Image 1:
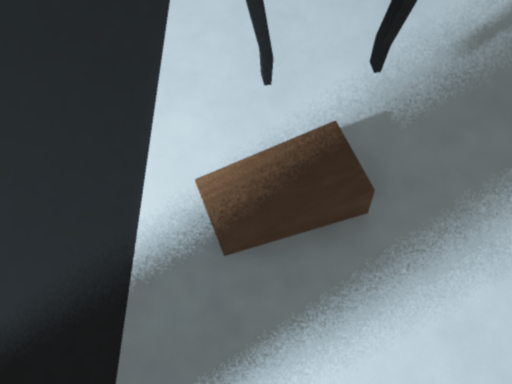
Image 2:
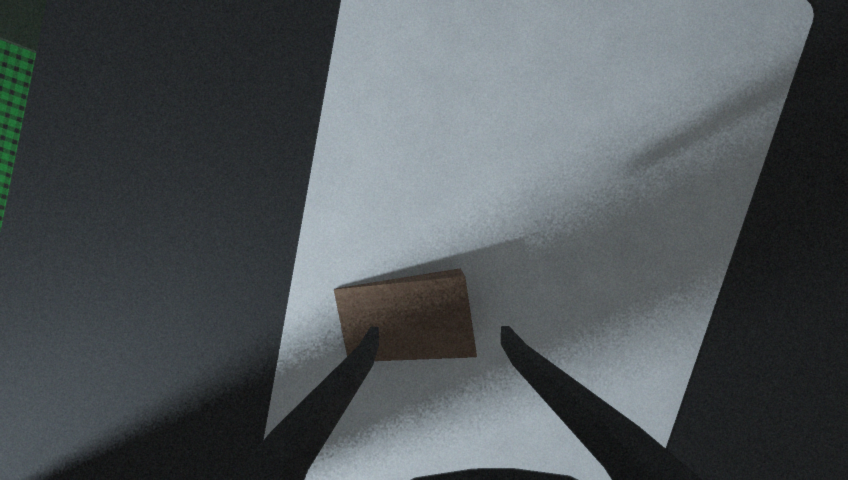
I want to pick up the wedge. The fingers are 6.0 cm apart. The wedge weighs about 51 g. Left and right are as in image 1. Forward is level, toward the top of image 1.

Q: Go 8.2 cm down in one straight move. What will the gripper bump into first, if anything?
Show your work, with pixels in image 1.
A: Path of the gripper's tip: [321, 72] to [306, 160]
Height above the table: 8.8 cm to 0.6 cm
After 7.5 cm, a finger hits the wedge at [261, 153].
Answer: The wedge
